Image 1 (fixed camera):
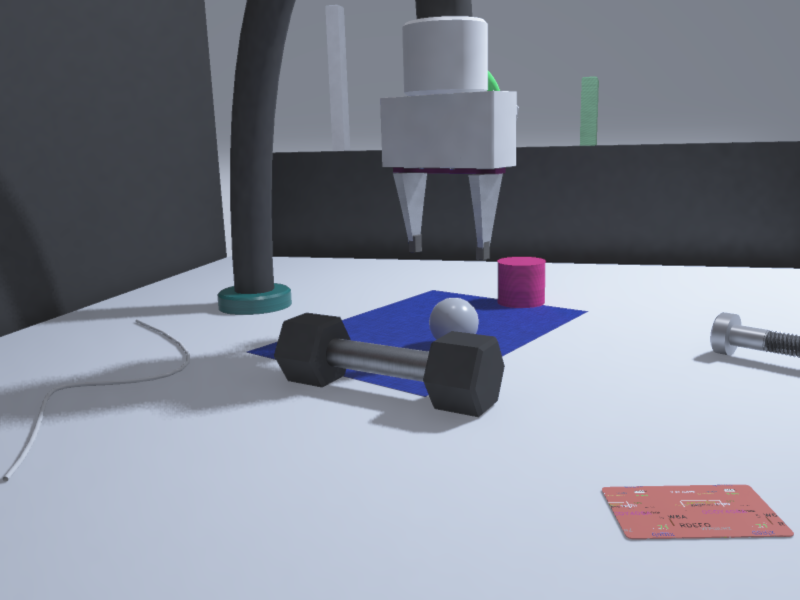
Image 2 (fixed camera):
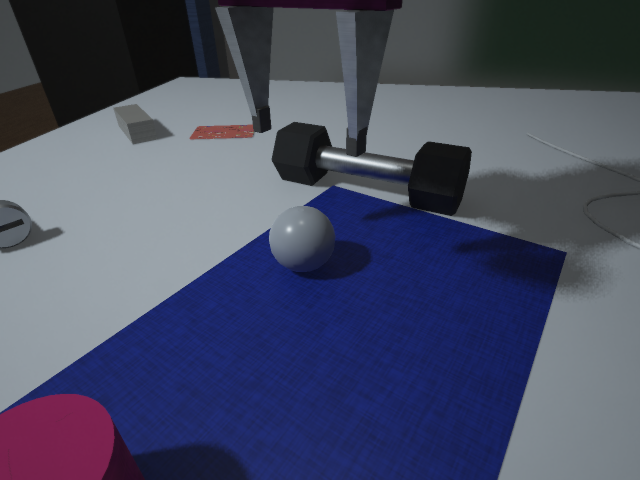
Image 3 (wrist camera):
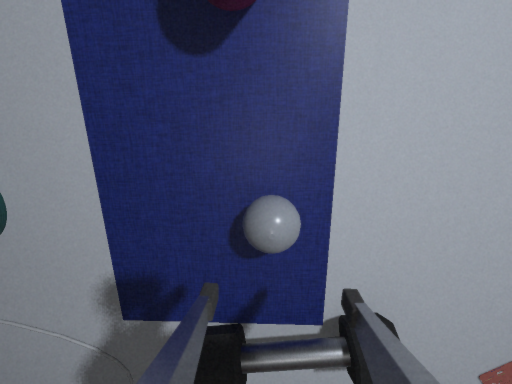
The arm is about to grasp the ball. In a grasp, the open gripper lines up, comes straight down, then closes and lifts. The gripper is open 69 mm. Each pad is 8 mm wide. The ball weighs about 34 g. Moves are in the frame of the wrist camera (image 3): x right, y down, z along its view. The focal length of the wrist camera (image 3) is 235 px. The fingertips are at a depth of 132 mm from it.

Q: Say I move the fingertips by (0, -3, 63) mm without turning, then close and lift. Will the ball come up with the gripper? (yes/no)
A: no

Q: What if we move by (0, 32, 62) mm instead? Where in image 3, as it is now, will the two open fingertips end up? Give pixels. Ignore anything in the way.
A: (230, 297) and (313, 301)

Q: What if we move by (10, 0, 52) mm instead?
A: (242, 263) and (330, 266)
